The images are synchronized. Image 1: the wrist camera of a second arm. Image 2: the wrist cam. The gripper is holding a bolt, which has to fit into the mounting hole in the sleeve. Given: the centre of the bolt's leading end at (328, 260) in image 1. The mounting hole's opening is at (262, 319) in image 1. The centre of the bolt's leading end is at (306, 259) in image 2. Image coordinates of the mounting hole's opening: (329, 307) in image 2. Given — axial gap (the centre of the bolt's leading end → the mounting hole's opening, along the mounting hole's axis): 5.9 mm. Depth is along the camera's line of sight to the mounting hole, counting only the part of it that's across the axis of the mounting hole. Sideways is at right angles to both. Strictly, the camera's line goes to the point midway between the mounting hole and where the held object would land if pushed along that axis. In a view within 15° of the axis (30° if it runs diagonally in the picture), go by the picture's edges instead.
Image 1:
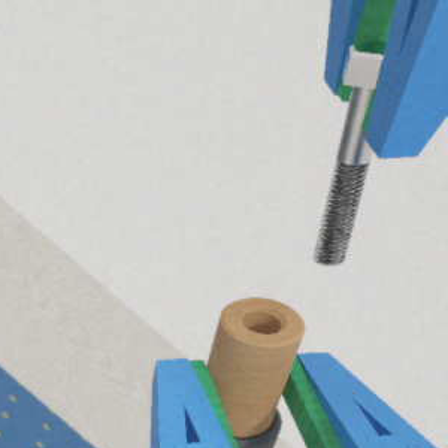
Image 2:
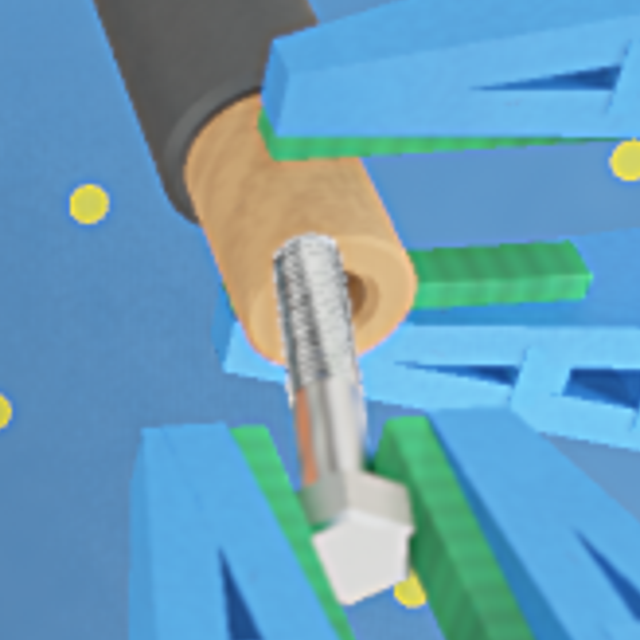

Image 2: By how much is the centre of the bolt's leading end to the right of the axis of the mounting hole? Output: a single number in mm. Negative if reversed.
0
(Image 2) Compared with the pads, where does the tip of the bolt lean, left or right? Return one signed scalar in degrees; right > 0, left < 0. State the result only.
11
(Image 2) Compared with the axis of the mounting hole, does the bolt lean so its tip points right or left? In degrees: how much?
Right, 9°
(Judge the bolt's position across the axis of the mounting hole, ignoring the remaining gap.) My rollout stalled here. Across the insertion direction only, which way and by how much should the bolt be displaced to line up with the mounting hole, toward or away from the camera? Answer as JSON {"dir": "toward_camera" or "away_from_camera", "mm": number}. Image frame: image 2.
{"dir": "away_from_camera", "mm": 10}
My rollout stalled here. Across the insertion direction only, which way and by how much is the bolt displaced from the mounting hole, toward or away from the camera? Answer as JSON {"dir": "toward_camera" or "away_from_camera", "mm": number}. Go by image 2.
{"dir": "toward_camera", "mm": 10}
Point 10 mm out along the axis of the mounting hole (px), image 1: (282, 257)
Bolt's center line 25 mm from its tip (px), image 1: (376, 63)
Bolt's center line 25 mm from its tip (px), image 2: (346, 541)
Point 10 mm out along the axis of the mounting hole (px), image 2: (372, 404)
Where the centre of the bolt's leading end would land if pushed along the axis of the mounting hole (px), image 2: (282, 203)
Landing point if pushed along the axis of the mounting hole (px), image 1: (315, 295)
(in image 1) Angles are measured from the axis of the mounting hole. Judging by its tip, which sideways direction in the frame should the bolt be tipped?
Left
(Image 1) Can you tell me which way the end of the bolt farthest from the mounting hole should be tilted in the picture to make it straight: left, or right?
Right
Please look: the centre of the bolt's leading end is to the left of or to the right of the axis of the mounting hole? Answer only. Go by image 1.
Right
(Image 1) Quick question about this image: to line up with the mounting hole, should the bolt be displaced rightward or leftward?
It should be displaced leftward.
